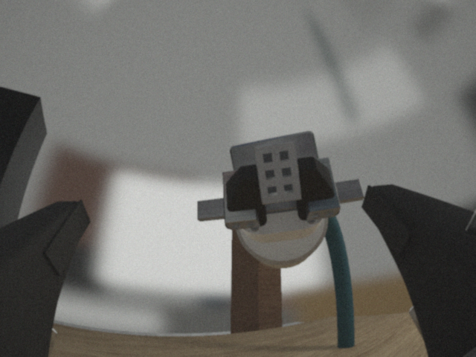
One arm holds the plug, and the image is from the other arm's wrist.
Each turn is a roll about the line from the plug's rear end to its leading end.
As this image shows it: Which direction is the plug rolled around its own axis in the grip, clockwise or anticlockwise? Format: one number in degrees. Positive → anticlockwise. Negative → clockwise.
0
